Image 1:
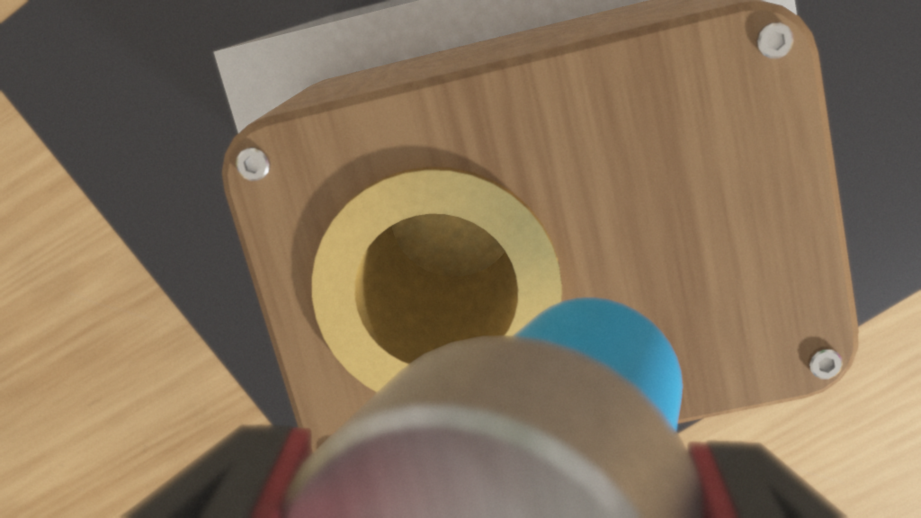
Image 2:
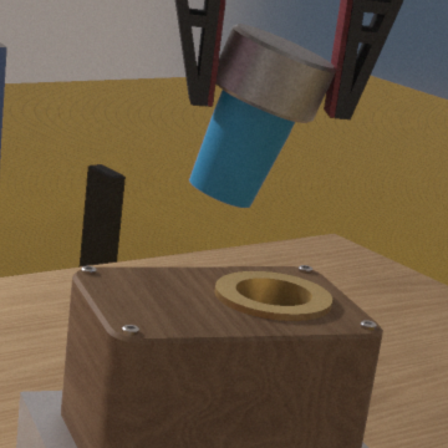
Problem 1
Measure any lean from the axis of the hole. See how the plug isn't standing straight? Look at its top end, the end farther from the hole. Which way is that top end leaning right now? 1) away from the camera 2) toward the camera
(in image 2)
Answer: 1

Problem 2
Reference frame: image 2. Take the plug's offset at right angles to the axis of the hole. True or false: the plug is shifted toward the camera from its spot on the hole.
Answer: True

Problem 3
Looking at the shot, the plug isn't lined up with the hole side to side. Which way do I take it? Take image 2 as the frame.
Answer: Right

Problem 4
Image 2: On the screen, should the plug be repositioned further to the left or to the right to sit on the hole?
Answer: It should be repositioned further to the right.

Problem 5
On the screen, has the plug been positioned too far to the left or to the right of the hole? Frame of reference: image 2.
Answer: It has been positioned too far to the left.

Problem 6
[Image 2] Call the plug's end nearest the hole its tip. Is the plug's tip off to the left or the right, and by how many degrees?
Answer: The left, 16°

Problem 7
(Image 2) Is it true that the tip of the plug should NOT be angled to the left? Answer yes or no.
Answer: yes
